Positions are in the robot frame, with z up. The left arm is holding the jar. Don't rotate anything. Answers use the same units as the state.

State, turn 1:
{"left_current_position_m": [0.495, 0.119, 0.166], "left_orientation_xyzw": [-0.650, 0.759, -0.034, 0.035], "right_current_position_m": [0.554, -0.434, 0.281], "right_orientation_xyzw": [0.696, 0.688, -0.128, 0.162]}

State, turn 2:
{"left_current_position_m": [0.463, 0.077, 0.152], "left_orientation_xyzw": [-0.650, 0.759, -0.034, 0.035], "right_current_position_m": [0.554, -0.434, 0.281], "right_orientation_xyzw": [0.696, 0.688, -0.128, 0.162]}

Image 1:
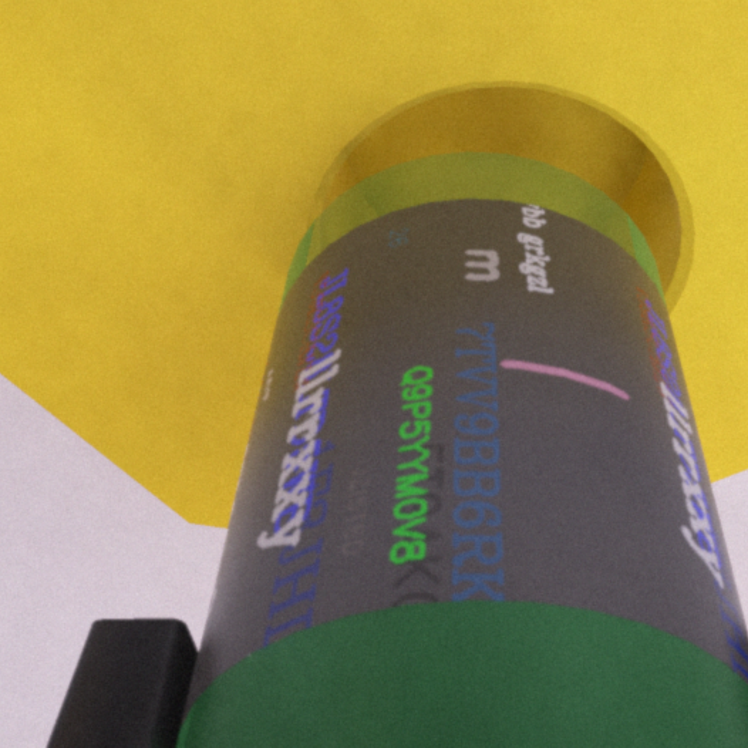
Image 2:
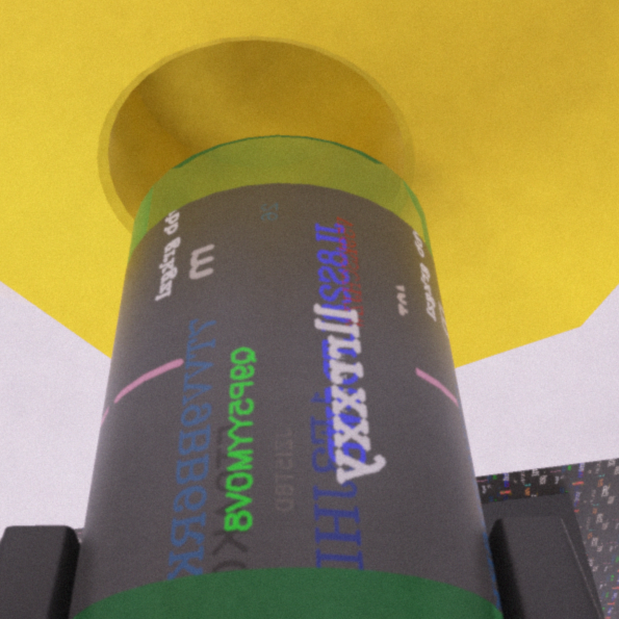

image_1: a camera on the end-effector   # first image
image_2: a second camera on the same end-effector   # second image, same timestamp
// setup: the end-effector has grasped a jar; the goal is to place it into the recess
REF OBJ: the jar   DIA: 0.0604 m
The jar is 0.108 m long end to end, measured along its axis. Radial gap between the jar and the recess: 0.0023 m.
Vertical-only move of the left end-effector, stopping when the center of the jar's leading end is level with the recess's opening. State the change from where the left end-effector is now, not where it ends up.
[0.000, 0.000, -0.018]
